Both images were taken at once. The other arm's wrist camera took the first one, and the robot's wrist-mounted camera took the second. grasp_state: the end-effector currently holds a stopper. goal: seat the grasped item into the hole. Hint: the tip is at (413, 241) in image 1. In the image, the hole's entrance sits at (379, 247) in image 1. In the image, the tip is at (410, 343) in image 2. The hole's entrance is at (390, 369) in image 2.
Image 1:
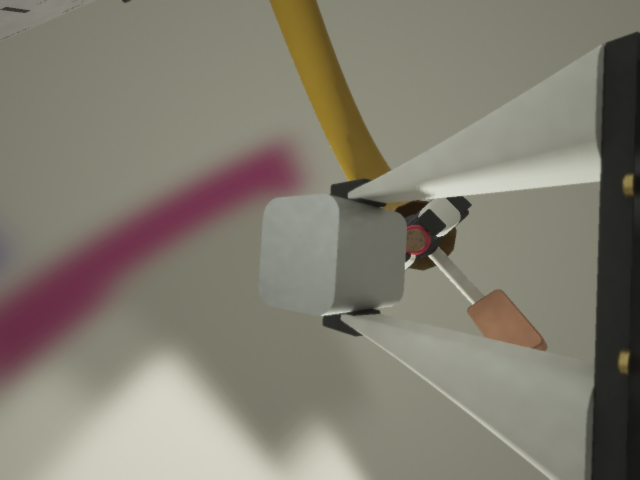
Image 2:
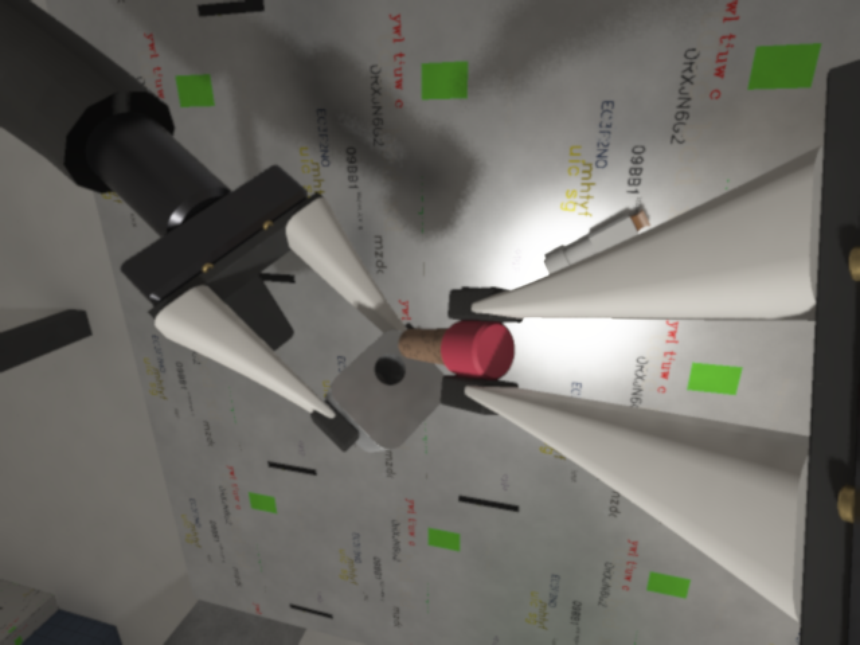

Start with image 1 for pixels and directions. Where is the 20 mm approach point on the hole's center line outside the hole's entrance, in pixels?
(401, 249)

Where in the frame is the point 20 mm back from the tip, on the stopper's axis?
(414, 240)

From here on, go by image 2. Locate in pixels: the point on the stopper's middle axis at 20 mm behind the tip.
(443, 346)

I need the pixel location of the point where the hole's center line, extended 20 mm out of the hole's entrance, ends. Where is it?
(400, 360)

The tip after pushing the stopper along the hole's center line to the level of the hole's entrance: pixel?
(394, 358)

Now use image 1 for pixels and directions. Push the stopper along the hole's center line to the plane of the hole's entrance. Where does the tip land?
(383, 236)

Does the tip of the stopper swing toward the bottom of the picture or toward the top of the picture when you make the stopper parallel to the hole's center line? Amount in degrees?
2° up

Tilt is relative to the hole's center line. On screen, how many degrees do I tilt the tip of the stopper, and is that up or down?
2°, up

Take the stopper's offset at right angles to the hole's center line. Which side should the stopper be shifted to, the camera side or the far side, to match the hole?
The far side, 1.4 mm.

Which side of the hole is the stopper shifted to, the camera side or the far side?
The camera side, 1.4 mm.

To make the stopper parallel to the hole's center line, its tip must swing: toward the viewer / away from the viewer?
Away

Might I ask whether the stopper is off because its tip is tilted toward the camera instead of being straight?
Yes

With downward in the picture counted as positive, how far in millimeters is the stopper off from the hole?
-4.8 mm

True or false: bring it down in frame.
True
